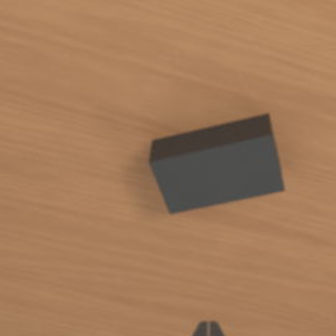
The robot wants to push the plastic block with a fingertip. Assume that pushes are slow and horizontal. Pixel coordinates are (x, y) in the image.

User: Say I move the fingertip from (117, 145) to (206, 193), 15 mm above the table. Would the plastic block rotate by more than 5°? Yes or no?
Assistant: Yes

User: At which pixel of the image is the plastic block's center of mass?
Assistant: (217, 165)
